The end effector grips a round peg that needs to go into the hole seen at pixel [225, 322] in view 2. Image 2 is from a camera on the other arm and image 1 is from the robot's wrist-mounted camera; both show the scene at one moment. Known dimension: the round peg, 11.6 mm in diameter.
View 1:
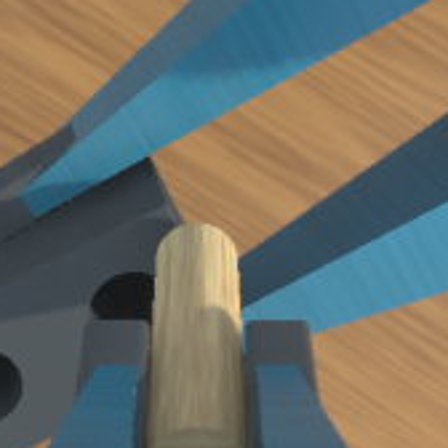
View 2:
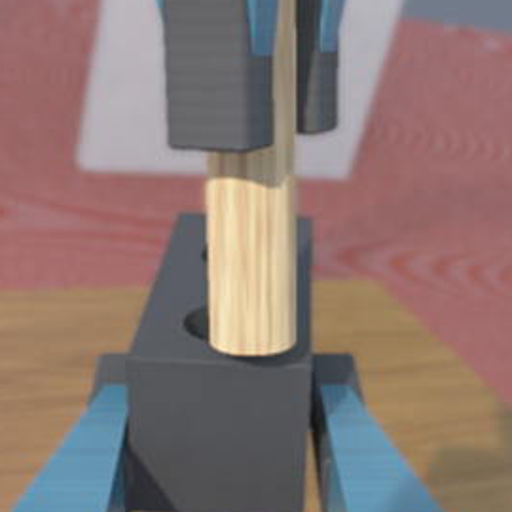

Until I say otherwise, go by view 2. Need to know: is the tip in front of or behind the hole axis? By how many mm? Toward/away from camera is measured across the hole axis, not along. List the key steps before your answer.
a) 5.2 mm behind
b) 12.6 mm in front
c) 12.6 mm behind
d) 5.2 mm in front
View 2: tip at [253, 340], hole at [225, 322]
View 1: tip at [196, 258], hole at [132, 311]
Let g be the gap along the axis, d the offset away from view 2's camera, and s the offset to the right in view 2
s ≈ 3.9 mm
In view 2 it looks -2.5 mm out along the axis: 0.89 g + 0.46 d - 0.01 s = -2.5
In view 1 it looks 10.8 mm across the axis (right is positive): -0.95 d - 0.3 s = 10.8
Solving: g = 3.7 mm, d = -12.6 mm
Final answer: b

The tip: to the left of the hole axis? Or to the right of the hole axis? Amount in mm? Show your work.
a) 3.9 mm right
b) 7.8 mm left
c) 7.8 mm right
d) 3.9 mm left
Tip at [253, 340], hole at [225, 322]
Gap along the axis ≈ 3.8 mm
Pushed straight in, it lands at [252, 364]
Its miss has a component of 27.1 px to the right
Scale that way ≈ 6.92 px/mm
Offset = 27.1 / 6.92 = 3.9 mm
Final answer: a

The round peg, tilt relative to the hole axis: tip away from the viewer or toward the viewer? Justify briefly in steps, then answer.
If it were straight, the round peg would be seen about 61° from end-on
It's seen about 72° from end-on
Its tail end leans 72 - 61 = 11° away from the viewer, so its tip points toward the viewer
Final answer: Toward

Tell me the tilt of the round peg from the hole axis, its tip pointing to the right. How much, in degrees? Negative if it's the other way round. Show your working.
Tip at [253, 340]
20 mm back along its center line: [251, 196]
If it were straight, that would be at [255, 203]
The difference has a component of 4.0 px to the left
At about 7.73 px/mm, that's 4.0 / 7.73 = 0.5 mm
Its tail end leans asin(0.5 / 20) = 1° that way, so its tip points to the right
Final answer: 1
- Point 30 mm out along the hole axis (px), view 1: [156, 409]
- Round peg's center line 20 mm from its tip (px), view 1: [196, 332]
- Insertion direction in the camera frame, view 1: [-0.14, -0.35, 0.93]
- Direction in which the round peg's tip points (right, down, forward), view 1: [0.00, -0.45, 0.89]
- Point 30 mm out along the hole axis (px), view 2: [226, 128]
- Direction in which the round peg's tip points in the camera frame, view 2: [0.02, 0.96, 0.26]
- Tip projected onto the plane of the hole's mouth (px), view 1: [193, 249]
